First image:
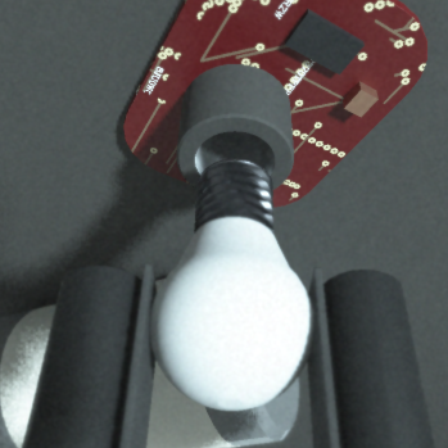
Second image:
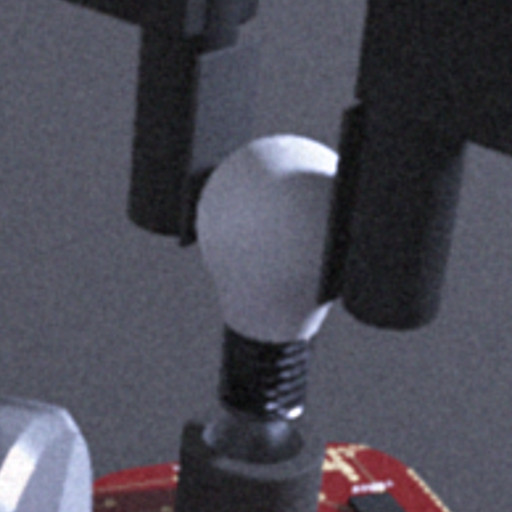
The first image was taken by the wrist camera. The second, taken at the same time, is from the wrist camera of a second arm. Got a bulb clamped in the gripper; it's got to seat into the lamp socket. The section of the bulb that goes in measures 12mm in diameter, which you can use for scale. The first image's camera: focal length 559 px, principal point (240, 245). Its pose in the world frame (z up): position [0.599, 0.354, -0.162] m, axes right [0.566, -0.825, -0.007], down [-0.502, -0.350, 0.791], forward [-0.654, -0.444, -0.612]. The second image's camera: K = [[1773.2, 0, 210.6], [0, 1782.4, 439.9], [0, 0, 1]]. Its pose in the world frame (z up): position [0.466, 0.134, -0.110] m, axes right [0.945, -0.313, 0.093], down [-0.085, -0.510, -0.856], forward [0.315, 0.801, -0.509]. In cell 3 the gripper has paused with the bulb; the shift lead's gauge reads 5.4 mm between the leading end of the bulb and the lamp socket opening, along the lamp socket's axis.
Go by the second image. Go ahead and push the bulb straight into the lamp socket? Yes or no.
Yes. It's lined up and straight, so slide it straight in.
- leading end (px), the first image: (235, 184)
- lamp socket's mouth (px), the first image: (235, 162)
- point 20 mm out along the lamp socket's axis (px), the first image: (233, 261)
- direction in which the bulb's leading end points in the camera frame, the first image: [0.01, -0.79, 0.61]
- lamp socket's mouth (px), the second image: (253, 438)
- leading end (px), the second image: (260, 402)
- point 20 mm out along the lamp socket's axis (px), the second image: (270, 302)
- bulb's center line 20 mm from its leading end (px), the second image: (277, 262)
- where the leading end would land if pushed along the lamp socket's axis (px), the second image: (256, 437)
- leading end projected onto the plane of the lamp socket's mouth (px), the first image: (235, 160)
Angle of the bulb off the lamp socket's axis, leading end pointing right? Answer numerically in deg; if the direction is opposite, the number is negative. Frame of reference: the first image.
0
